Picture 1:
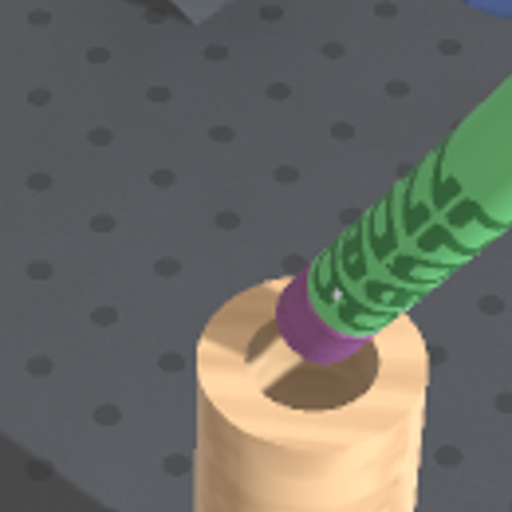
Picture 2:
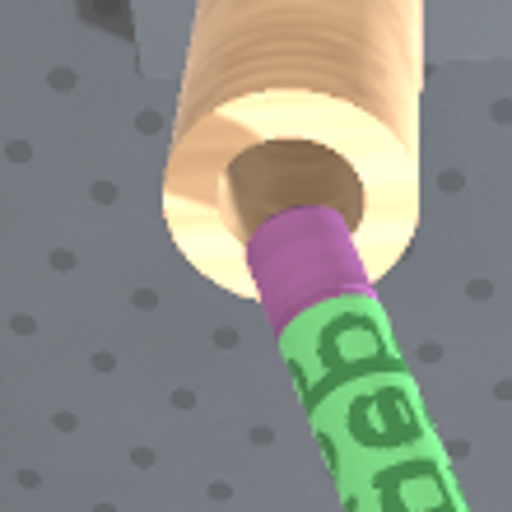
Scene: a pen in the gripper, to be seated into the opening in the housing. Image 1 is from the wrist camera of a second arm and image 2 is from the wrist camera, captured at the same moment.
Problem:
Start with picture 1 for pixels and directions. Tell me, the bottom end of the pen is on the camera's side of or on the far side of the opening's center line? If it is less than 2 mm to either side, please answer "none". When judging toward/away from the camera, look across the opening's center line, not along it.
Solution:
none

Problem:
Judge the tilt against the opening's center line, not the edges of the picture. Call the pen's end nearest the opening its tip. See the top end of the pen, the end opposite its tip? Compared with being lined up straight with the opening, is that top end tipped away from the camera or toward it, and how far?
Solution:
Toward the camera, 24 degrees.

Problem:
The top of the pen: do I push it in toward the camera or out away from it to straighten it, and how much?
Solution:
Out away from the camera, 24 degrees

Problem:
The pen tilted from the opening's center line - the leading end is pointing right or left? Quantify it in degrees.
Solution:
left, 18°

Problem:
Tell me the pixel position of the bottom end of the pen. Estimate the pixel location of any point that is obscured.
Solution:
(317, 320)

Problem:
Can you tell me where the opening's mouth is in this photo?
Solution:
(312, 360)

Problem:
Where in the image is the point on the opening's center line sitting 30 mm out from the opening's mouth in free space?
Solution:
(325, 114)

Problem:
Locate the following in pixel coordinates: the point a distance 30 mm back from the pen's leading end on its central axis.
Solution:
(443, 212)

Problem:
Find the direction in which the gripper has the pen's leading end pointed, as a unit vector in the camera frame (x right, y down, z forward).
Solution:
[-0.30, 0.32, 0.90]

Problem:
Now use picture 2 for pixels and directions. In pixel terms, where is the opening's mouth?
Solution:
(290, 200)

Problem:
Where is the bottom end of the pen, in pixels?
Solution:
(290, 230)

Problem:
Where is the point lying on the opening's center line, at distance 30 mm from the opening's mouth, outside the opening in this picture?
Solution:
(269, 441)

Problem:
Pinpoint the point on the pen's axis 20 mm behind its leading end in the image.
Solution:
(378, 441)

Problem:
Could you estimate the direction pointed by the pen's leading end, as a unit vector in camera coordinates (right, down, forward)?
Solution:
[-0.38, -0.84, 0.39]

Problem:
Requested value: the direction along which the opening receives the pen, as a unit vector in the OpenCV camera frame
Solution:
[-0.05, -0.67, 0.74]

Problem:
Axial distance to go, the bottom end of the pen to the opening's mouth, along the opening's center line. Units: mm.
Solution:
5 mm

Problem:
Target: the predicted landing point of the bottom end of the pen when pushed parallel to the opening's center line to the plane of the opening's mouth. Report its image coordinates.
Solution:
(293, 196)

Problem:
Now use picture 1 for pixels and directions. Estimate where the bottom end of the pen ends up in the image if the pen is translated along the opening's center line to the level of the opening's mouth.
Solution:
(315, 357)
